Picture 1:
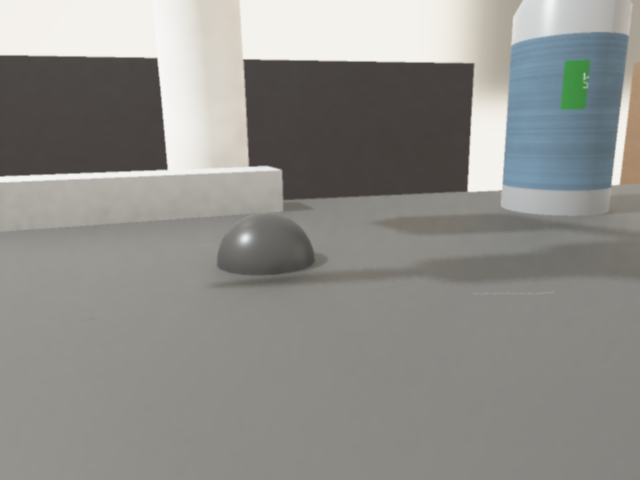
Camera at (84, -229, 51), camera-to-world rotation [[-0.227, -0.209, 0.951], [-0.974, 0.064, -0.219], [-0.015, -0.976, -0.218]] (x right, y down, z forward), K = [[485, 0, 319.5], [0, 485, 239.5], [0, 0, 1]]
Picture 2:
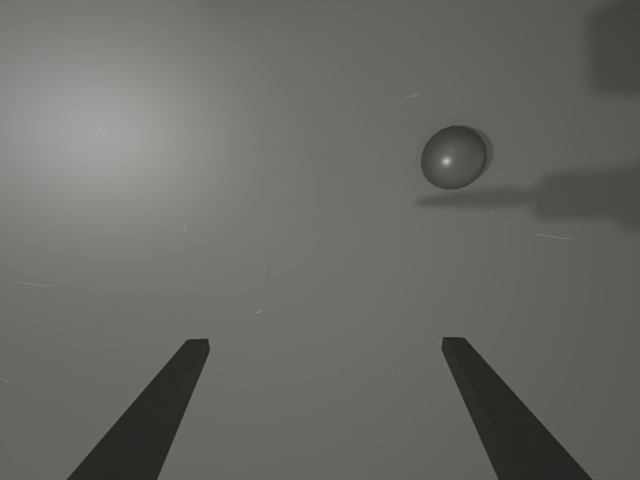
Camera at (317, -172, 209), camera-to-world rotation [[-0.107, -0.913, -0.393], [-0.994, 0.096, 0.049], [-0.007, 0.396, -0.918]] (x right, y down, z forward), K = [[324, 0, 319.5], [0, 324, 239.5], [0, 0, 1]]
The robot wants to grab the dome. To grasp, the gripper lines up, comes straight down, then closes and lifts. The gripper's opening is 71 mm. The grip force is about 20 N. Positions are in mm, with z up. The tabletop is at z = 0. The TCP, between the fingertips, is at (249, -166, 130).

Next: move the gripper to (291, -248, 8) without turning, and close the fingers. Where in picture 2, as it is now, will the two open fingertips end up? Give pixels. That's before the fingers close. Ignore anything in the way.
(394, 132) and (515, 131)

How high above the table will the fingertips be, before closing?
8 mm

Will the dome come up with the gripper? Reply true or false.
false
